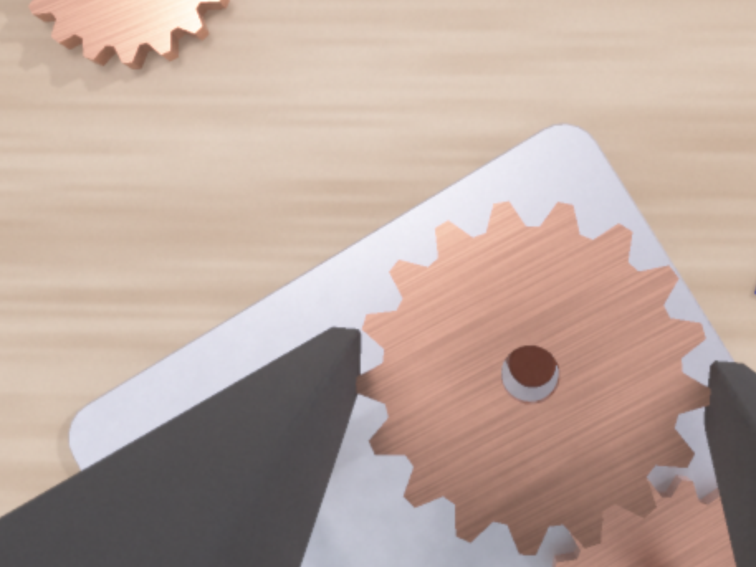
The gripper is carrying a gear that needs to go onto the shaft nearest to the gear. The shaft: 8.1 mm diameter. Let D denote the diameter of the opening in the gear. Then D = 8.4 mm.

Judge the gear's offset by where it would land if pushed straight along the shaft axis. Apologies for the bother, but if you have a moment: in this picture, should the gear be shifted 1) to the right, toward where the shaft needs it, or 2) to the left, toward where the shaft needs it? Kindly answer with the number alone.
1
